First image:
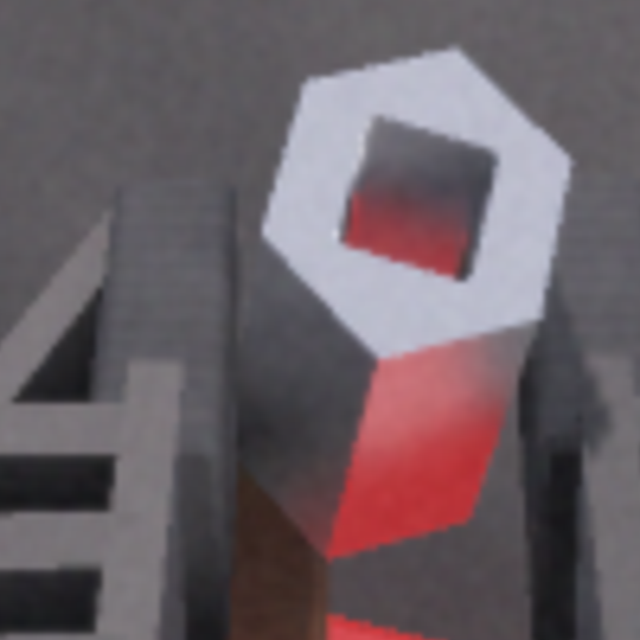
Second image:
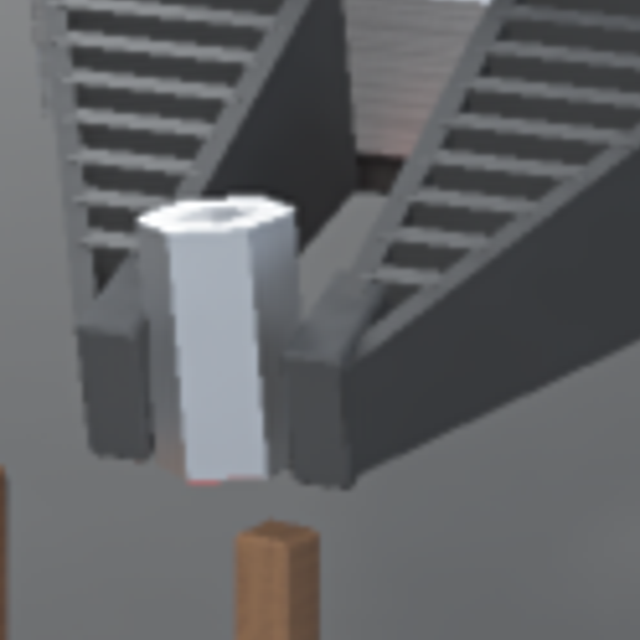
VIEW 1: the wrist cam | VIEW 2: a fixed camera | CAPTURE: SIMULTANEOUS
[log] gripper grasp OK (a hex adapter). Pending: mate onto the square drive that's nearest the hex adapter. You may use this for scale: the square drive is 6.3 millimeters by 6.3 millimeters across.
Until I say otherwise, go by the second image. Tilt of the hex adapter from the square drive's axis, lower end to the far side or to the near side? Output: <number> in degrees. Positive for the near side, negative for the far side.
3
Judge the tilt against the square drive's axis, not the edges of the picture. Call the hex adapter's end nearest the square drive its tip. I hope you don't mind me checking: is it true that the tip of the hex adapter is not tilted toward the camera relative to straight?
No
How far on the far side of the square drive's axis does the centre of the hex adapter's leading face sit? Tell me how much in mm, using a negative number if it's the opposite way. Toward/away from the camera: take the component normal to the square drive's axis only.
3.6
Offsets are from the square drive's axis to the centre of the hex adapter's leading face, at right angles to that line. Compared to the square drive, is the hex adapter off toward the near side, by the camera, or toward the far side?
Toward the far side, 3.6 mm.
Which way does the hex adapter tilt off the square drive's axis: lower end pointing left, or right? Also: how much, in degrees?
Right, 5°
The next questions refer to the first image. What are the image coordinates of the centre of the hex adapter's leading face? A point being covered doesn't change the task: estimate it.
(363, 409)
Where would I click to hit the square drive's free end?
(269, 418)
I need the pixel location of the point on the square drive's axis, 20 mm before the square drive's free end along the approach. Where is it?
(266, 256)
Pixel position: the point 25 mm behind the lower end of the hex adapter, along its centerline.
(417, 201)
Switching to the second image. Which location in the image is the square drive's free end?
(277, 530)
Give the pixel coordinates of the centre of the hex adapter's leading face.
(234, 463)
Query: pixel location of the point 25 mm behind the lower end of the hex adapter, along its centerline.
(215, 219)
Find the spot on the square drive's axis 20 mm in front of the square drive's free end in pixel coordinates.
(278, 336)
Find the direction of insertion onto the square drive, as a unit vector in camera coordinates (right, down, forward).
[-0.01, 0.97, 0.23]
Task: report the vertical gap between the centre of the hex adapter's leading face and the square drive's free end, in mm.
5.8 mm
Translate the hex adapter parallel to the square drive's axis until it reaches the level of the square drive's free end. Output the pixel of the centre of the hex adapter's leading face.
(234, 519)
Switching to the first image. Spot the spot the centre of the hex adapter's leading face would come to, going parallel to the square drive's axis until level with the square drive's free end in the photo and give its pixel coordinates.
(361, 452)
